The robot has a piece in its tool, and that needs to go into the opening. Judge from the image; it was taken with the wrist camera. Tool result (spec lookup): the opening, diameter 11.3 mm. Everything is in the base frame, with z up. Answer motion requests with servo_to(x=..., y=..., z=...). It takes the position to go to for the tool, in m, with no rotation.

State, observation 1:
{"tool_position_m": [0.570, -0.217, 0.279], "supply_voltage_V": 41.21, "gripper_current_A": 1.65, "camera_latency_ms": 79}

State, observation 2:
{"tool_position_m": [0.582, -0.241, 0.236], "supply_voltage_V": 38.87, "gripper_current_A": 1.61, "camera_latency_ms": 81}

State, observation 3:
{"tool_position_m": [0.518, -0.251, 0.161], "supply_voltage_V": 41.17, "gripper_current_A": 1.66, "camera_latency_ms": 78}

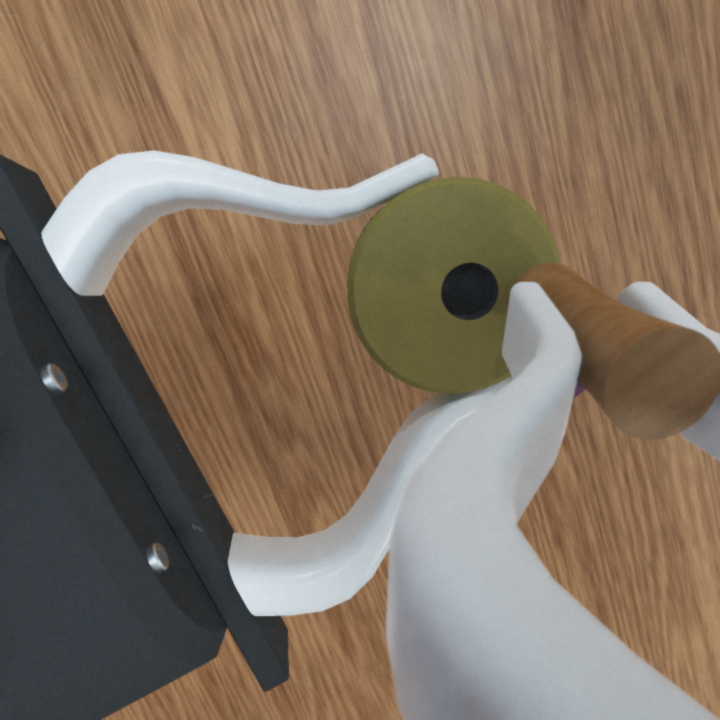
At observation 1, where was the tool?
[0.570, -0.217, 0.279]
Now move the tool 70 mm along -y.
servo_to(x=0.518, y=-0.321, z=0.161)
